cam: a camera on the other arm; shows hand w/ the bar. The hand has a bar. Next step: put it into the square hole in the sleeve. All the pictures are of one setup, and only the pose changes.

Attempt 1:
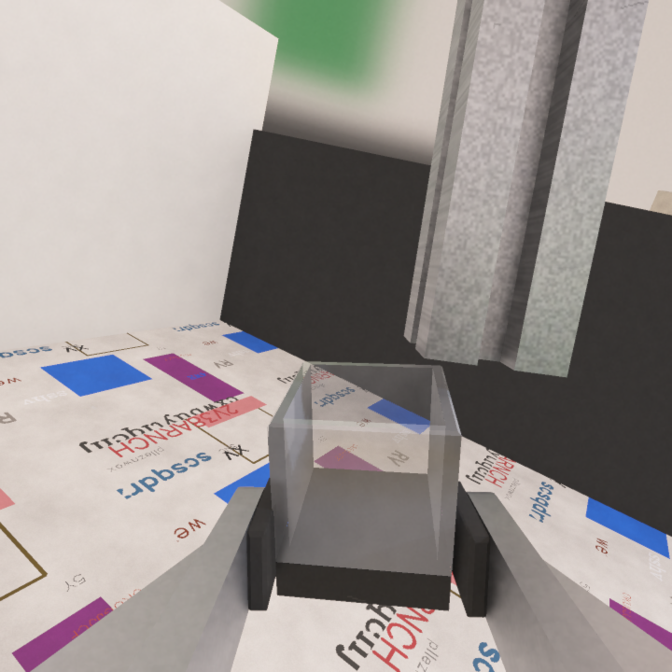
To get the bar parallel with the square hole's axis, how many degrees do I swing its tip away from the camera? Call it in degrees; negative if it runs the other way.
9
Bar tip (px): (474, 353)
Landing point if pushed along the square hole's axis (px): (473, 371)
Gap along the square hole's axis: 2.9 mm

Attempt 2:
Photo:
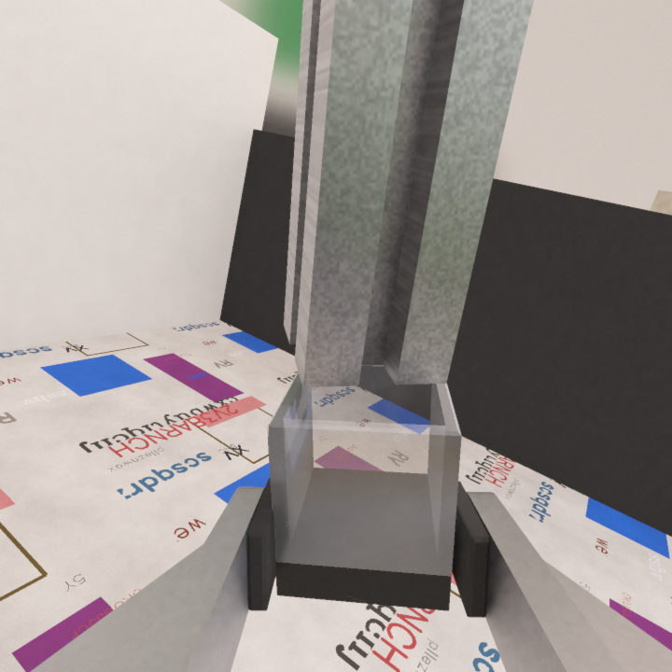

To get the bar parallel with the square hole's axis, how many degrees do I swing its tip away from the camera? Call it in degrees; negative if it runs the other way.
-7
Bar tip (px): (357, 351)
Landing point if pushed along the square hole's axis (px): (357, 380)
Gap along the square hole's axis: 4.7 mm
